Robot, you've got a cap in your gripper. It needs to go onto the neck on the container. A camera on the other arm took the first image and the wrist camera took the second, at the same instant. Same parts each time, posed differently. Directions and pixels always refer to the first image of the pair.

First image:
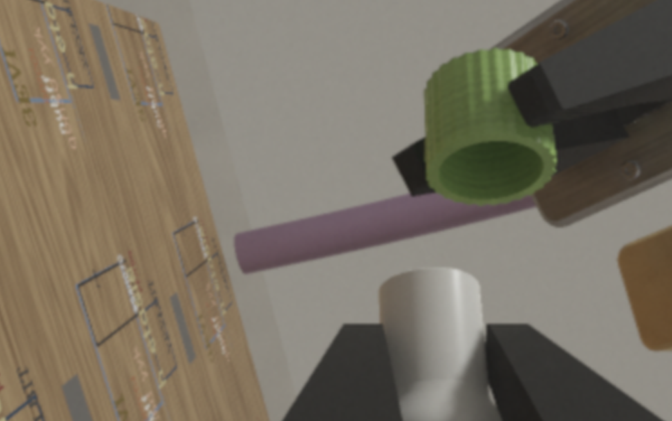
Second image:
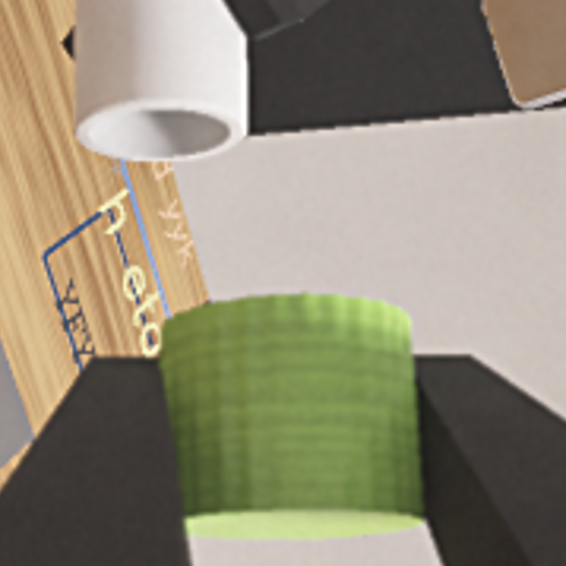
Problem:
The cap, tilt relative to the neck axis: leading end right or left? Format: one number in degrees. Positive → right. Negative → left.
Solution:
-1.8

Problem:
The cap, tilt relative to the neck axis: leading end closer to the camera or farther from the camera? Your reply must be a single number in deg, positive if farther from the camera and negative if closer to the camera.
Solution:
-1.0
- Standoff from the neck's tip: 21 mm

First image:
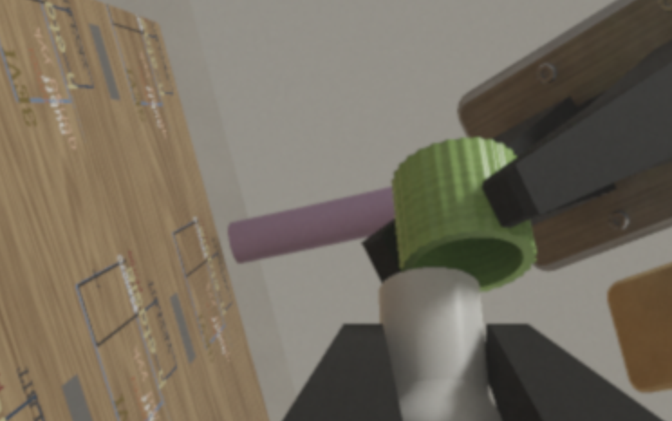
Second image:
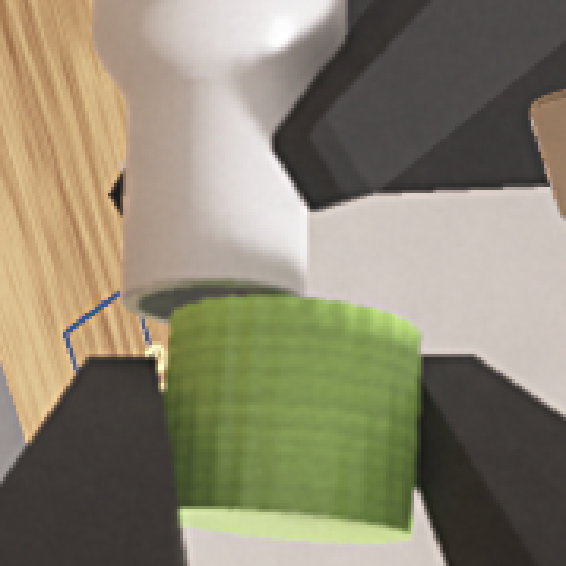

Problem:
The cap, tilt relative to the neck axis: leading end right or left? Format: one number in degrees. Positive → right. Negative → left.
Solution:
3.0

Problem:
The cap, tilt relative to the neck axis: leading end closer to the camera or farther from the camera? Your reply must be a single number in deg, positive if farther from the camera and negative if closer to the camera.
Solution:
-1.7
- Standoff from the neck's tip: 2 mm

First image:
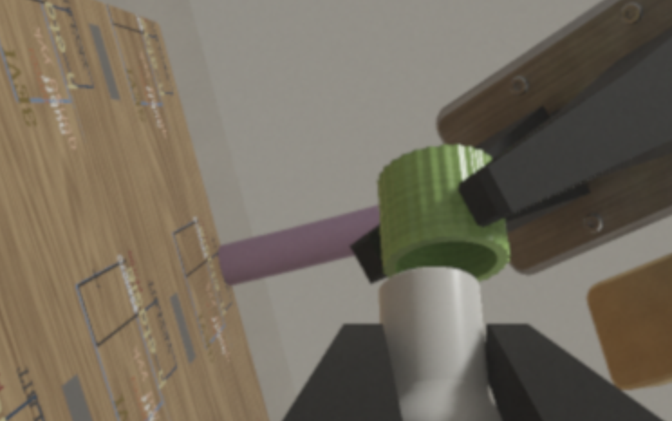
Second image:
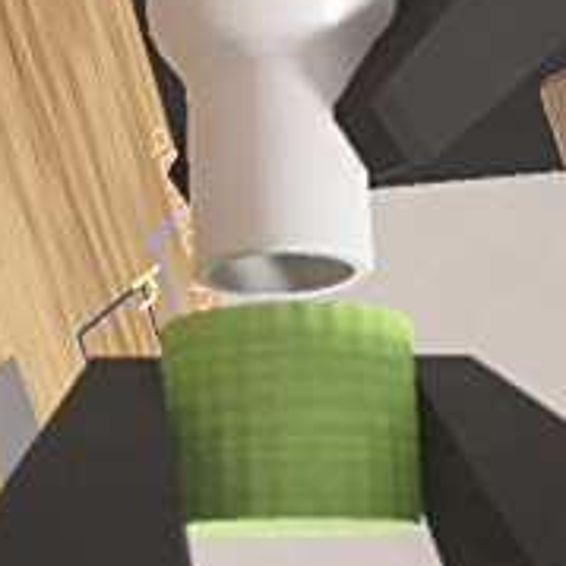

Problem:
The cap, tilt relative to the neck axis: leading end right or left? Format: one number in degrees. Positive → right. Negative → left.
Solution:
1.5

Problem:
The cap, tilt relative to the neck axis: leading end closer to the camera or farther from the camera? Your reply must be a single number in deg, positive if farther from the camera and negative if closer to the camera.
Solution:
1.5
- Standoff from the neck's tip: 7 mm

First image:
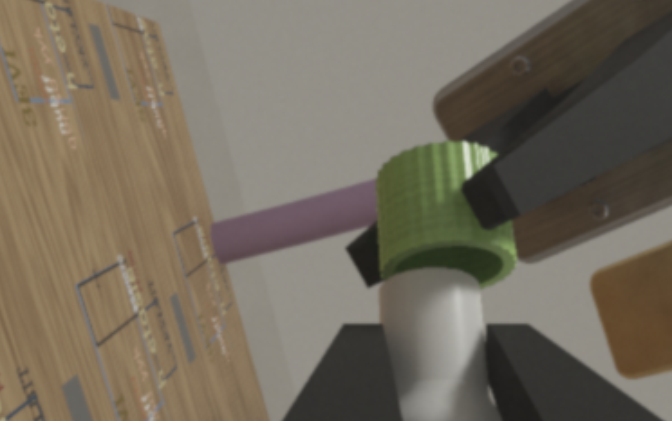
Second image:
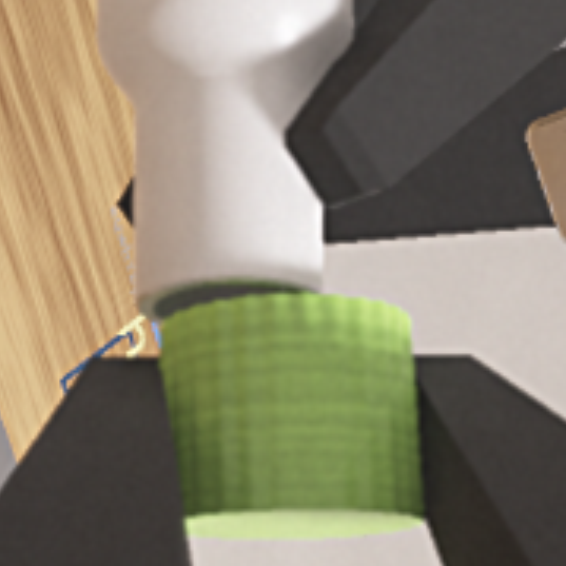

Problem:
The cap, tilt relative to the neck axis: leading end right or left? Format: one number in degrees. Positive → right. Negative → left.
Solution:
0.7

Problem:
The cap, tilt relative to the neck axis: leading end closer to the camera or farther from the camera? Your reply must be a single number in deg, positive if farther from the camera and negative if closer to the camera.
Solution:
2.2
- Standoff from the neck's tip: 2 mm

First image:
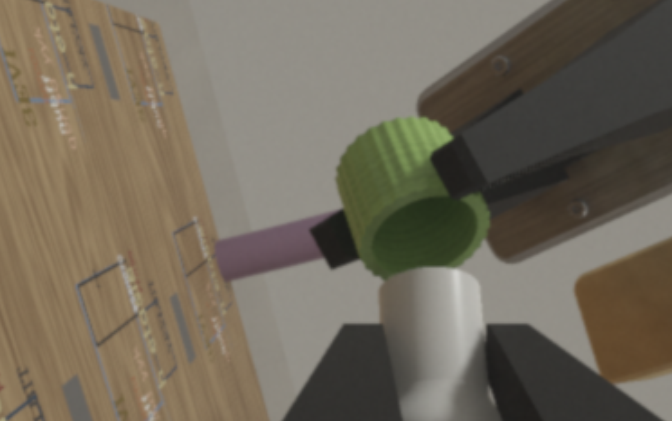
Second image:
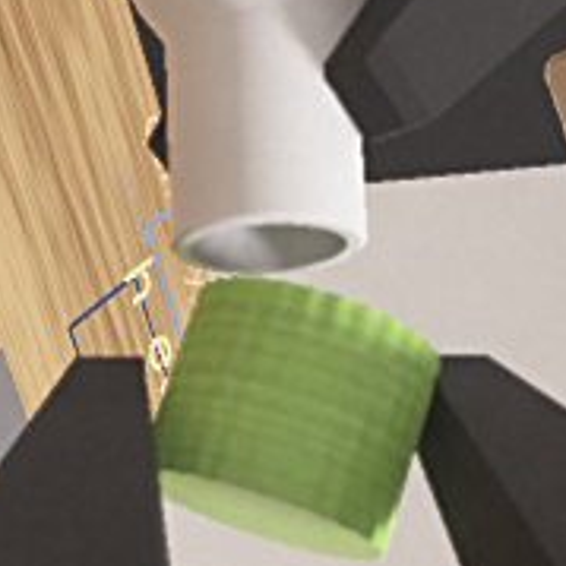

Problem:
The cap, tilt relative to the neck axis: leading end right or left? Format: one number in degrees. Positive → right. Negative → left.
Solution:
13.8

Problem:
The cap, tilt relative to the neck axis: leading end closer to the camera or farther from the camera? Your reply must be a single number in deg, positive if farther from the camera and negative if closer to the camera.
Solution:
-14.0
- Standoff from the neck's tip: 6 mm

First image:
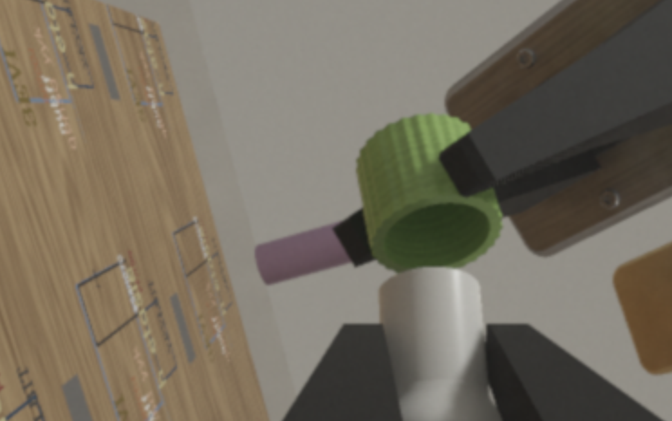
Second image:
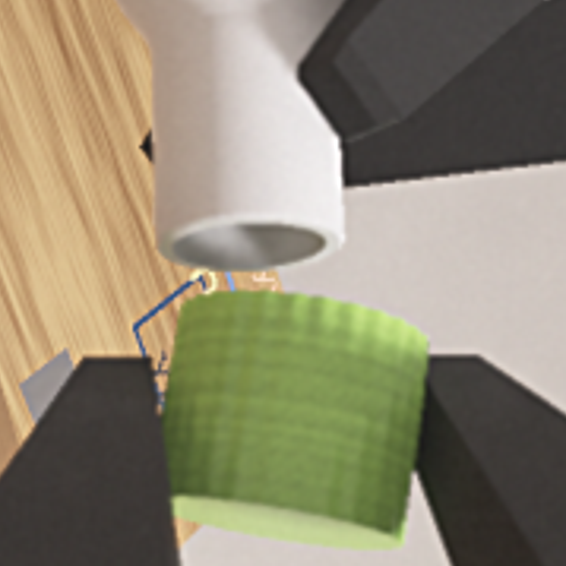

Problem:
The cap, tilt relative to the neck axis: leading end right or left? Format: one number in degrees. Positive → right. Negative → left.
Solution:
7.9

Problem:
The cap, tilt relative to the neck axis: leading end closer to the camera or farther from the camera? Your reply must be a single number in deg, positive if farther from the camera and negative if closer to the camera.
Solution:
-7.3
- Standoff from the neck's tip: 7 mm
